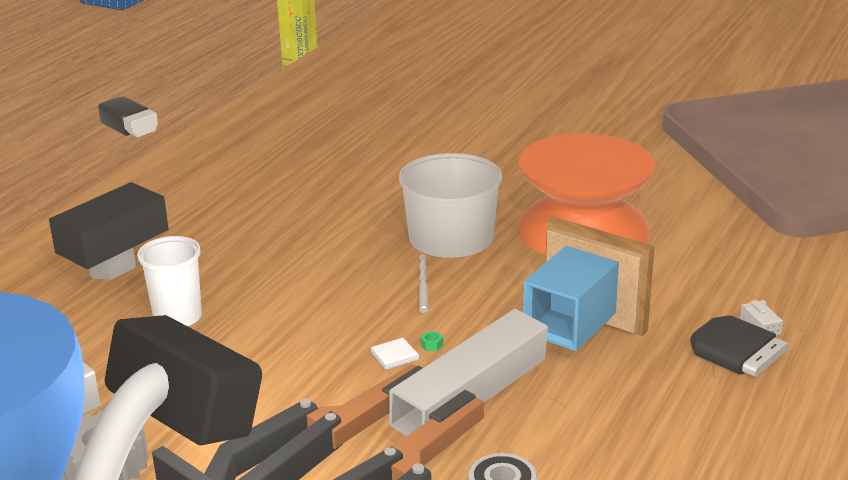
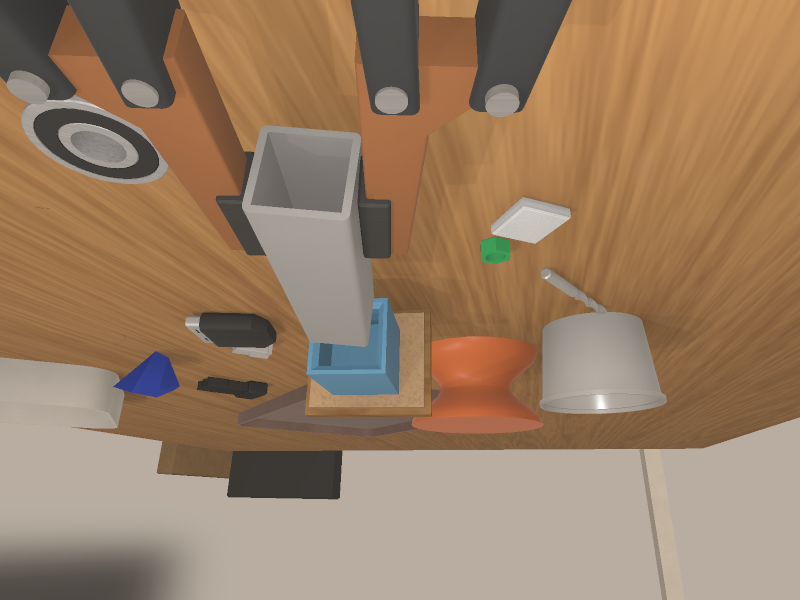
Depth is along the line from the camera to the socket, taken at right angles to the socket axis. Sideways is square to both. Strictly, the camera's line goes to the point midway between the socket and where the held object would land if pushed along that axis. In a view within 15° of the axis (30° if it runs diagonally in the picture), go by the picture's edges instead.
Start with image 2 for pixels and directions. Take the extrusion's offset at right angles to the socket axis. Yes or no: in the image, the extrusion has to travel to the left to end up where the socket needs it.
Yes
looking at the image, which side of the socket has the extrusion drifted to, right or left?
right
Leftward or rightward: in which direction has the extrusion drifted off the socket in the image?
Rightward
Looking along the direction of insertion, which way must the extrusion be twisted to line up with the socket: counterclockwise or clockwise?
counterclockwise
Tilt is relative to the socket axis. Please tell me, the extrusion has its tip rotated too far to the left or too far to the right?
Too far to the left.
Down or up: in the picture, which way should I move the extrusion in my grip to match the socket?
down
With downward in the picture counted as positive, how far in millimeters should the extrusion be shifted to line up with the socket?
+1.6 mm
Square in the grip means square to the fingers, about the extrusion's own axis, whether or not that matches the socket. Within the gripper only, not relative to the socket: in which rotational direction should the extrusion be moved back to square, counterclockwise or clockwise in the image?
Counterclockwise
